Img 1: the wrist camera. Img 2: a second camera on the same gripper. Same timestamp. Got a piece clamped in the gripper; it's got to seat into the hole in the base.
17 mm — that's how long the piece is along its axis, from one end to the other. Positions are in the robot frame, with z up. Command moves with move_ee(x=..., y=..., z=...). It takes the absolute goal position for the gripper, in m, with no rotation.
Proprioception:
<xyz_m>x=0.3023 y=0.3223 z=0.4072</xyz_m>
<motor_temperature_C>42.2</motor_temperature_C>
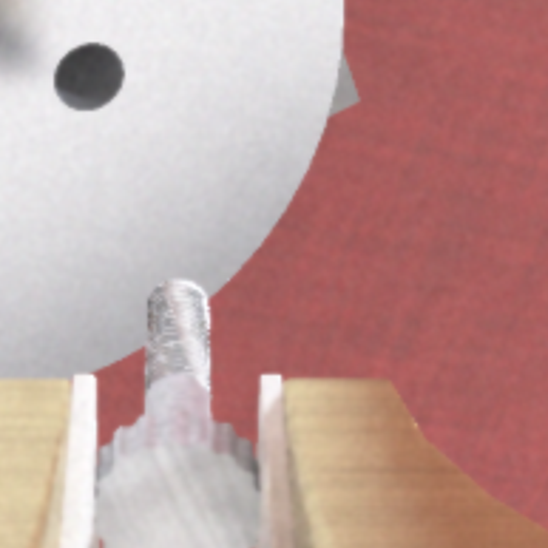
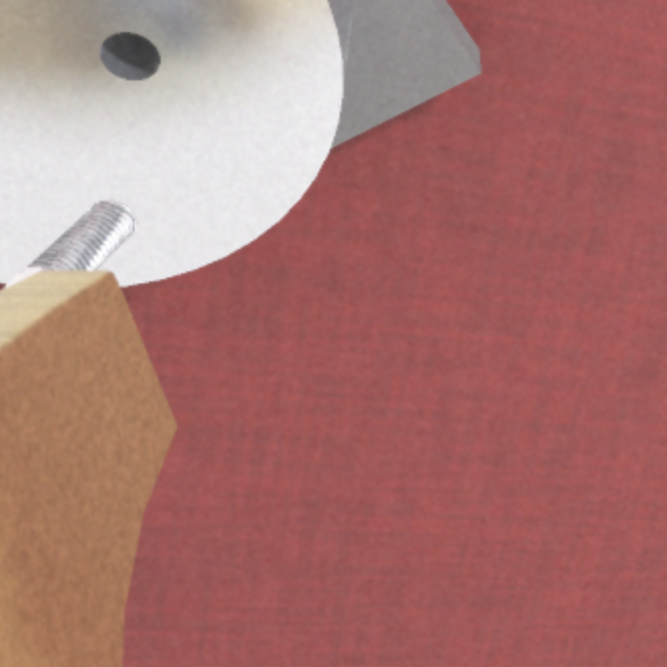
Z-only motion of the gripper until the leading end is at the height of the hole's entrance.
move_ee(x=0.3023, y=0.3223, z=0.3920)
